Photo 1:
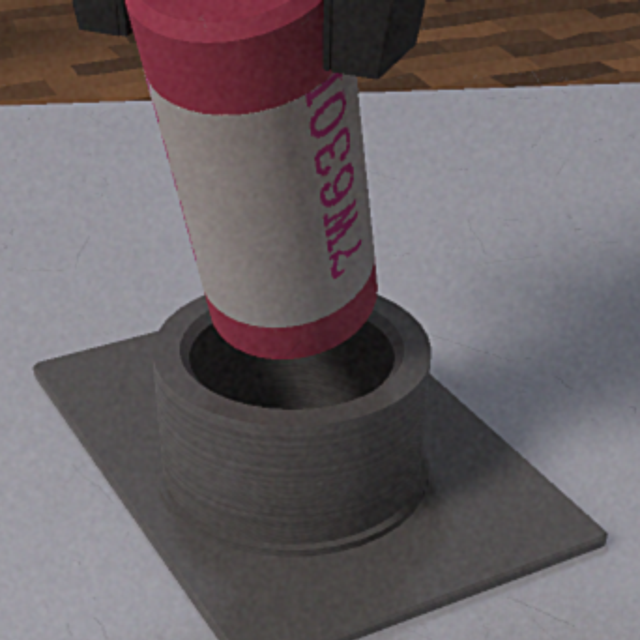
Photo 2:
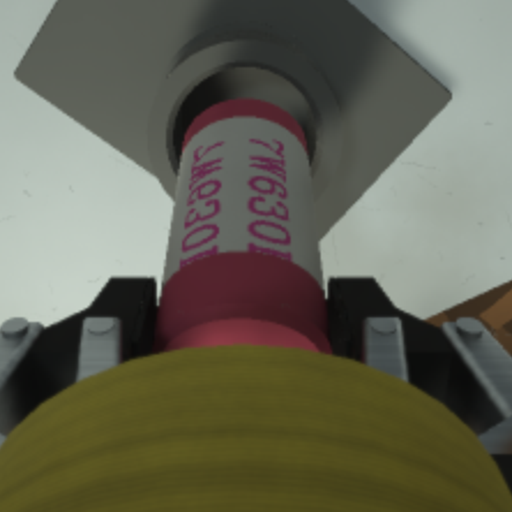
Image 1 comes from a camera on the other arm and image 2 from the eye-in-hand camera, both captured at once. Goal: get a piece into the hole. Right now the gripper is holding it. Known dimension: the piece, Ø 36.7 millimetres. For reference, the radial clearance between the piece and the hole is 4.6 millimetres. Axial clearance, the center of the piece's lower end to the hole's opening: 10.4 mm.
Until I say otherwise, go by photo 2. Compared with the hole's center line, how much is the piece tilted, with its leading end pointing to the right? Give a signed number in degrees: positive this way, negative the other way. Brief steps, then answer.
Leading end at [245, 149]
50 mm back along its center line: [243, 274]
If it were straight, that would be at [246, 218]
The difference has a component of 3.9 px to the left
At about 4.41 px/mm, that's 3.9 / 4.41 = 0.9 mm
Its rear end leans asin(0.9 / 50) = 1° that way, so its leading end points to the right
Final answer: +1

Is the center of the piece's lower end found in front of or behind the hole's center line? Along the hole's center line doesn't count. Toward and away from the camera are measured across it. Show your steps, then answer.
Photo 2: leading end at [245, 149], hole at [244, 142]
Photo 1: leading end at [294, 301], hole at [292, 346]
Let g be the gap along the axis, d the offset away from photo 2's camera, and s the offset to the right in photo 2
s ≈ 0.0 mm
In photo 2 it looks 2.0 mm out along the axis: 0.29 g + 0.96 d = 2.0
In photo 1 it looks 9.5 mm out along the axis: 0.86 g - 0.47 d - 0.2 s = 9.5
Solving: g = 10.5 mm, d = -1.1 mm
Final answer: in front

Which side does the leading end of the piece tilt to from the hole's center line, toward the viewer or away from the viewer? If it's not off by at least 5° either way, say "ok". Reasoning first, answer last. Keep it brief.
If it were straight, the piece would be seen about 17° from end-on
It's seen about 35° from end-on
Its rear end leans 35 - 17 = 18° away from the viewer, so its leading end points toward the viewer
Final answer: toward
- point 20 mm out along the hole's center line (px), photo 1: [292, 261]
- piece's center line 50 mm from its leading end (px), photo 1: [256, 97]
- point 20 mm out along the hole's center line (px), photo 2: [245, 163]
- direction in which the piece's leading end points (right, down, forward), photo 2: [0.01, -0.68, 0.73]
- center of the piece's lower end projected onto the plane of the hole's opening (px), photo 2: [244, 139]
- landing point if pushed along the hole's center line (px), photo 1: [294, 344]

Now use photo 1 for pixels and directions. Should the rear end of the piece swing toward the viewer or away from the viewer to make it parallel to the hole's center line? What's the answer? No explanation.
away
